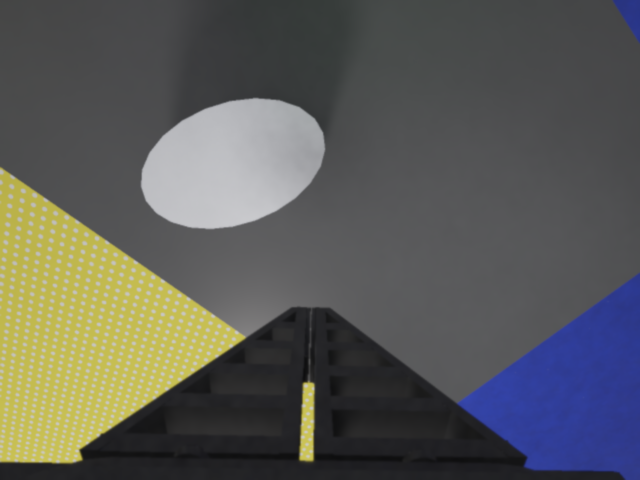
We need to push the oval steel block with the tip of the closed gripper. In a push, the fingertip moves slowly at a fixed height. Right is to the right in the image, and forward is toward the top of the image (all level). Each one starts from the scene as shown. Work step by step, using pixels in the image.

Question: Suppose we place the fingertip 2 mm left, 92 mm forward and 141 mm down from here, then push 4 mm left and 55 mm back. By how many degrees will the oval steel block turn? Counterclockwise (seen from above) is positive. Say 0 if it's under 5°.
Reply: Center of mass: (239, 163)
Path: (310, 72) to (305, 159)
Looking along the push, its line passes 46 mm left of the center of mass.
Pushing on the left turns it clockwise.
Answer: -25

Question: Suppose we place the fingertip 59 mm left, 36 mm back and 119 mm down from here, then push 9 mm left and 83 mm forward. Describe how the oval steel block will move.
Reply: Center of mass: (239, 163)
Path: (232, 265) to (206, 147)
Looking along the push, its line passes 14 mm left of the center of mass.
Pushing on the left turns it clockwise.
Answer: It slides, and turns clockwise by about 30° (seen from above).

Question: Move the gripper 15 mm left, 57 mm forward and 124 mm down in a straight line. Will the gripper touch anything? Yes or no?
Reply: Path of the gripper's tip: (310, 319) to (289, 129)
Height above the table: 158 mm to 34 mm
After 128 mm, a finger hits the oval steel block at (289, 128).
Answer: Yes

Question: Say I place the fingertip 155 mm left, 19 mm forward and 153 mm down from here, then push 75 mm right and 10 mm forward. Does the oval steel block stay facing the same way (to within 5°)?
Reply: Center of mass: (239, 163)
Path: (110, 181) to (207, 167)
Looking along the push, its line passes 1 mm right of the center of mass.
That leaves almost no lever to turn it.
Answer: Yes.
